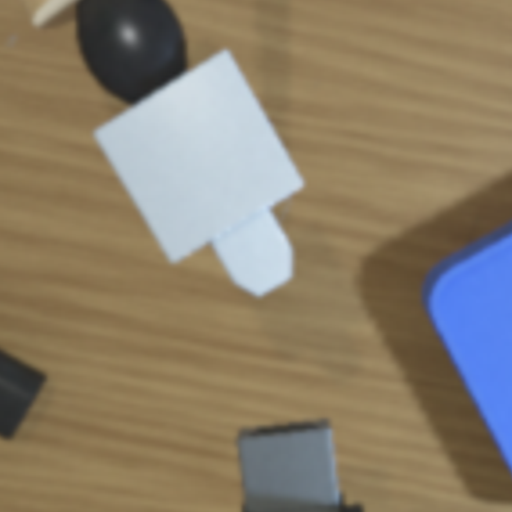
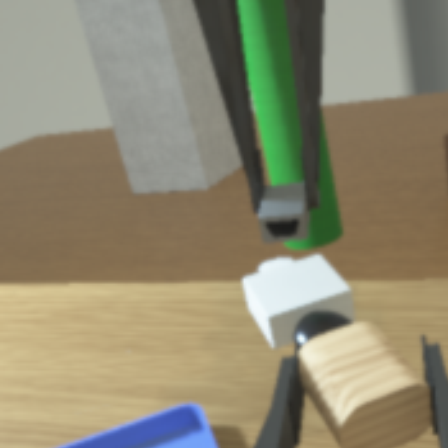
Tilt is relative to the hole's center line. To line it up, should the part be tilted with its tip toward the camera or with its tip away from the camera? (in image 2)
Tilt it 9° with its tip toward the camera.
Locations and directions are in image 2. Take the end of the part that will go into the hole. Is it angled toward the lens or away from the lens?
Away from the lens
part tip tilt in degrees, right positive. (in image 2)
-22
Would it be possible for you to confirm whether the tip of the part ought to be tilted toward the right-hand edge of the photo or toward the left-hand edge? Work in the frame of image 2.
It ought to be tilted toward the right-hand edge.
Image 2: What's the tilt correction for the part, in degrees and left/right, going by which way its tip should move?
22° right
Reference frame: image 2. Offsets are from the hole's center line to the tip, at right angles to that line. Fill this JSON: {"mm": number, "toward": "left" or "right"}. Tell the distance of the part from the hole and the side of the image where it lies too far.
{"mm": 1.8, "toward": "left"}
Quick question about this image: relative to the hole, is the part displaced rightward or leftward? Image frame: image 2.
It's displaced leftward.
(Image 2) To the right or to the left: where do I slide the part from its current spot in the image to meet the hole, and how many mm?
To the right, 1.8 mm
